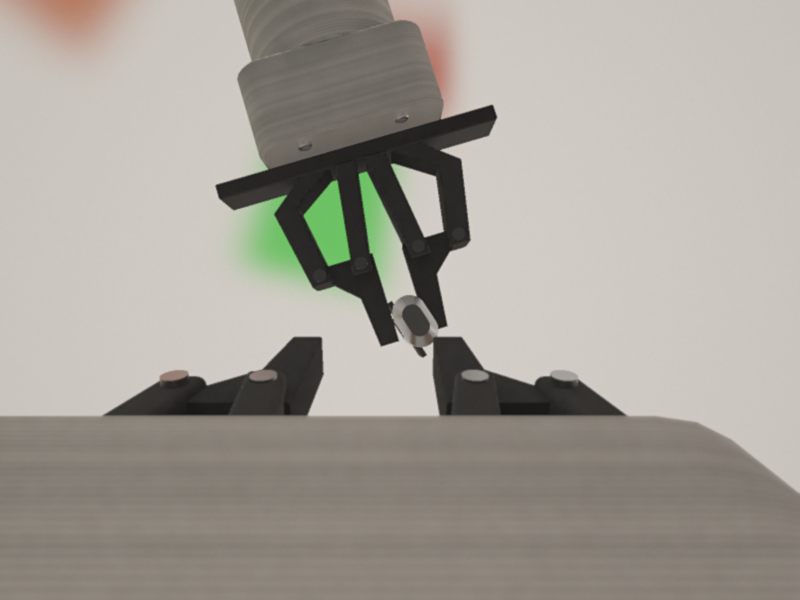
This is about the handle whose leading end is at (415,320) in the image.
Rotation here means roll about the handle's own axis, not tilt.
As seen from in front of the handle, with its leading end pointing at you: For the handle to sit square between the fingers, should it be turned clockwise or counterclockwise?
clockwise
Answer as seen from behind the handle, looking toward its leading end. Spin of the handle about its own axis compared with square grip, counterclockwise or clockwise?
clockwise
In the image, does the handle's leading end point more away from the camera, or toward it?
toward
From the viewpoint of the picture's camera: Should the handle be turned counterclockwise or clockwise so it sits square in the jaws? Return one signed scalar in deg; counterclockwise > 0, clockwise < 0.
-16
